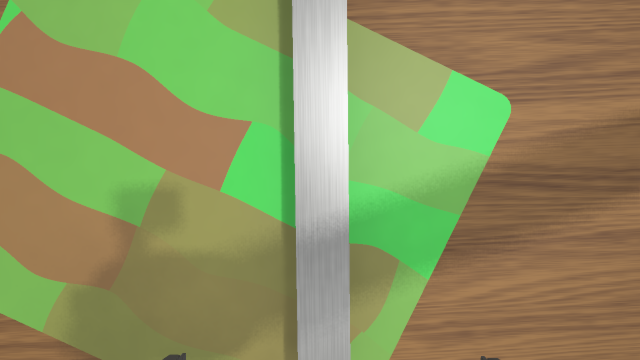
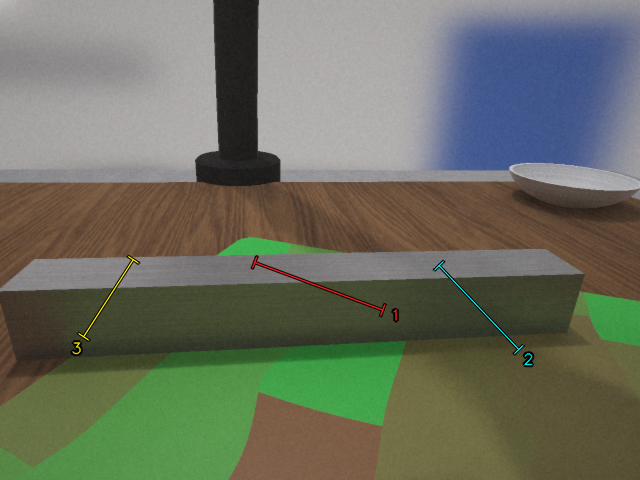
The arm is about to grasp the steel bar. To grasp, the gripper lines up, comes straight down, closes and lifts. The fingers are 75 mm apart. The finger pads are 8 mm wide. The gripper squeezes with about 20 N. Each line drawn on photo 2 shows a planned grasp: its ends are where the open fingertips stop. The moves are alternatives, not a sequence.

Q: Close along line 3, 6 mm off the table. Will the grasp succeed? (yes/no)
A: no

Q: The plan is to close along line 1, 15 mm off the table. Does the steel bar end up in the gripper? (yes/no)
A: no
